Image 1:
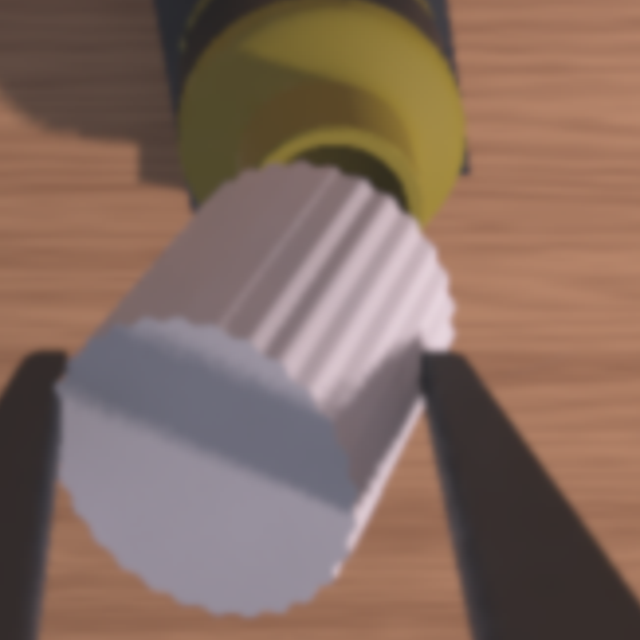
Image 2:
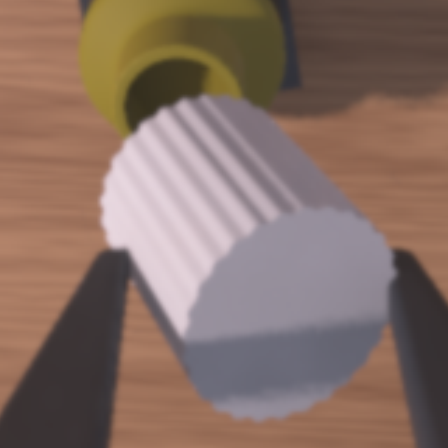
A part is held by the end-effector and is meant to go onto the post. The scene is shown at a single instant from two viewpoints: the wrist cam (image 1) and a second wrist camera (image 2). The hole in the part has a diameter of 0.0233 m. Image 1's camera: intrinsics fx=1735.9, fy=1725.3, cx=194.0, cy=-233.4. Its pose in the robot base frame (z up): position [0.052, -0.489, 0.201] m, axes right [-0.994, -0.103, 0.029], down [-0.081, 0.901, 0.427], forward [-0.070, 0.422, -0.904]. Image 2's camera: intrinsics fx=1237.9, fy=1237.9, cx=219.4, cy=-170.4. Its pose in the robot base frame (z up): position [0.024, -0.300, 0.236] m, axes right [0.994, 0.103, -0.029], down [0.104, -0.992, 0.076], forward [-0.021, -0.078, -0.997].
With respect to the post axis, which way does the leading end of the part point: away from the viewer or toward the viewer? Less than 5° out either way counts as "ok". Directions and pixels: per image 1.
ok
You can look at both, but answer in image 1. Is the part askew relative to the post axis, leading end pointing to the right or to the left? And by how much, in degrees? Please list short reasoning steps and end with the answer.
Leading end at (316, 292)
30 mm back along its center line: (203, 461)
If it were straight, that would be at (339, 481)
The difference has a component of 133.4 px to the left
At about 11.45 px/mm, that's 133.4 / 11.45 = 11.7 mm
Its back end leans asin(11.7 / 30) = 23° that way, so its leading end points to the right
=> Right, 23°
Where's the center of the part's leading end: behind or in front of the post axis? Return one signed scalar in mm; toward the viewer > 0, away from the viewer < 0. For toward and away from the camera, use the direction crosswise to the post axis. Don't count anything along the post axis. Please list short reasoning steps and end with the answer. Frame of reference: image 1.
Image 1: leading end at (316, 292), post at (333, 212)
Image 2: leading end at (197, 187), post at (178, 107)
Let g be the gap along the axis, d the offset away from image 1's camera, and s the offset to the right in image 1
s ≈ -3.0 mm
In image 1 it looks 7.6 mm out along the axis: 0.49 g + 0.87 d + 0.01 s = 7.6
In image 2 it looks 11.0 mm out along the axis: 0.46 g - 0.87 d + 0.19 s = 11.0
Solving: g = 20.2 mm, d = -2.6 mm
=> 2.6
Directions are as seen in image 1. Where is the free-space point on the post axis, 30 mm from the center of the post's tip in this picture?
(356, 366)
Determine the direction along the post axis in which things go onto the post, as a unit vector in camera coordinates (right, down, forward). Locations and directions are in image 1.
[0.00, -0.26, 0.97]
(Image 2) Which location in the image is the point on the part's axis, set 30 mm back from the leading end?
(289, 309)
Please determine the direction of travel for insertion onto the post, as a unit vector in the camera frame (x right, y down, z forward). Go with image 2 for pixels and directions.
[0.00, -0.26, 0.97]
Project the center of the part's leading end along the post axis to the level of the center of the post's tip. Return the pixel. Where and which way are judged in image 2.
(199, 120)
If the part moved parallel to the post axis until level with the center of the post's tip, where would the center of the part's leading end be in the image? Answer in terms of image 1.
(304, 195)
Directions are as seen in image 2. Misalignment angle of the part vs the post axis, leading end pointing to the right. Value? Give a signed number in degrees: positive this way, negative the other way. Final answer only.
-23
